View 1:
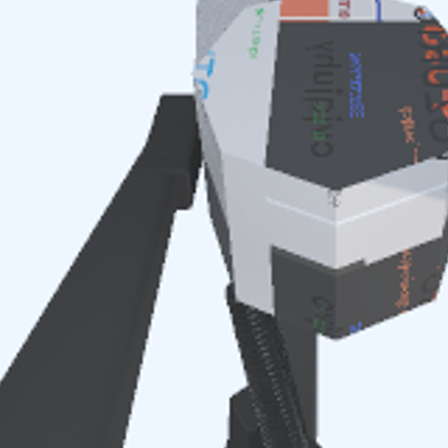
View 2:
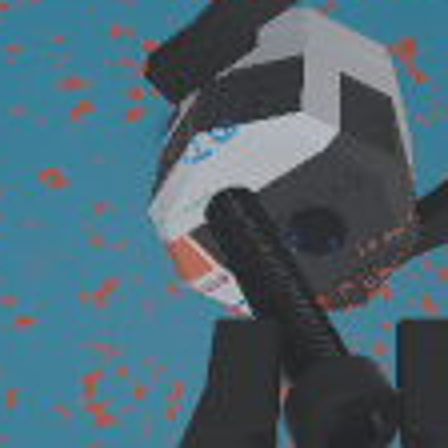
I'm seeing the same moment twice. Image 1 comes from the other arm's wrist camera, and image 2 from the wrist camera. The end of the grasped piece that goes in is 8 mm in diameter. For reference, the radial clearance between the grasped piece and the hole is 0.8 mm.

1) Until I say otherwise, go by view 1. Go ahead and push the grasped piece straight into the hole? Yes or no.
No. Swing the grasped piece's rear end 10° to the left and 20° further from the camera, pivoting on its leading end. Move the grasped piece 17.6 mm to the right and 2.3 mm nearer to the camera. Then slide it straight in.
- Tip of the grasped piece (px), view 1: (246,285)
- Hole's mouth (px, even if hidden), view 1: (351,247)
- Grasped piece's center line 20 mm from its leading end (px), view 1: (271,385)
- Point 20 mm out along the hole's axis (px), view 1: (349,320)
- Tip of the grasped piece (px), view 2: (231,208)
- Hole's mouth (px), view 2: (316,231)
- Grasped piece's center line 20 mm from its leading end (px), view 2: (281,300)
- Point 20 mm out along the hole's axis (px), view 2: (314,327)
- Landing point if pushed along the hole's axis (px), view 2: (237,158)
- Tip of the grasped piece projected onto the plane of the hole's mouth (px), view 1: (242,242)
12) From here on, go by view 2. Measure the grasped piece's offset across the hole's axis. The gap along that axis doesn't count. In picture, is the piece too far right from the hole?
No
